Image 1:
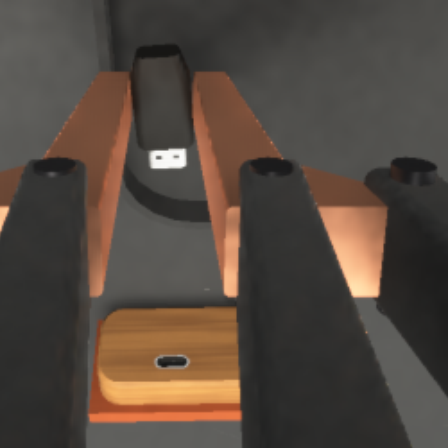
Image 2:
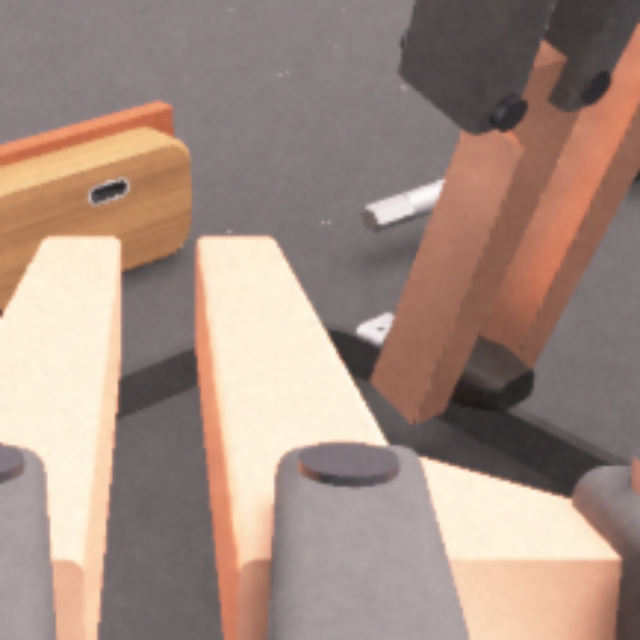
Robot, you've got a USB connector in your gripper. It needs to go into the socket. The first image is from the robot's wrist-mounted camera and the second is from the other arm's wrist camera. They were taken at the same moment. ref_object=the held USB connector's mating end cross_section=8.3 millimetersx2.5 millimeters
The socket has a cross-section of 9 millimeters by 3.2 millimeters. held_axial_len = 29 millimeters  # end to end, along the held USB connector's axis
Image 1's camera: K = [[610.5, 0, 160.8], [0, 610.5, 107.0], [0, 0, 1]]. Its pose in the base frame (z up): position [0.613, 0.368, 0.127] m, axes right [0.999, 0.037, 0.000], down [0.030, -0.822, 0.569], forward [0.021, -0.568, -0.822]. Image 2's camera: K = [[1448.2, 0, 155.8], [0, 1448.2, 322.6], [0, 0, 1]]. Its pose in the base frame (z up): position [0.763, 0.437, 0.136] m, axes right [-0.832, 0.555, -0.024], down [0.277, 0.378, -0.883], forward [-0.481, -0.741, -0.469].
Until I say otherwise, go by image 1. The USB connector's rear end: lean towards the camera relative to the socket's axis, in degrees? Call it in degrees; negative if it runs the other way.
0

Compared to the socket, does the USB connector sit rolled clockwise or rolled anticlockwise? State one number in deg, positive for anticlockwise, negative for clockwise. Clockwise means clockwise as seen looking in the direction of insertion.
0

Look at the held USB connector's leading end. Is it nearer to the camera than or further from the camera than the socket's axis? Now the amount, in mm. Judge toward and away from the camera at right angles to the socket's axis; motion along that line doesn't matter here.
0 mm

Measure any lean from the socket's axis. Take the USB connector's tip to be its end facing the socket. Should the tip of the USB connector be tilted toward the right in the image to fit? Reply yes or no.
no

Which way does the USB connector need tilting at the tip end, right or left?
Left

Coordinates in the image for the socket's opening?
(171, 361)

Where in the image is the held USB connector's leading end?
(168, 165)

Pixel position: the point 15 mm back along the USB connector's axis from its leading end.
(163, 110)

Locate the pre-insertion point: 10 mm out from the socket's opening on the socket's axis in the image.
(171, 341)

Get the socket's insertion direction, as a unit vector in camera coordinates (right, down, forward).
[0.03, 0.82, 0.57]

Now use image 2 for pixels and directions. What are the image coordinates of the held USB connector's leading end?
(372, 325)

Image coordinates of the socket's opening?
(108, 191)

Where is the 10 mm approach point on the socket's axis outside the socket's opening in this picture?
(138, 206)

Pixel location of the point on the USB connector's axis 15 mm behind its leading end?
(443, 357)

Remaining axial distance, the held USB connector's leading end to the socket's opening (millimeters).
75 mm

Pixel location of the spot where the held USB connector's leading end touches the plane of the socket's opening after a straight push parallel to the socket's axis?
(106, 190)

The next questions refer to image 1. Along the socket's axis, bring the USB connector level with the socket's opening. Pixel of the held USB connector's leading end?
(174, 362)
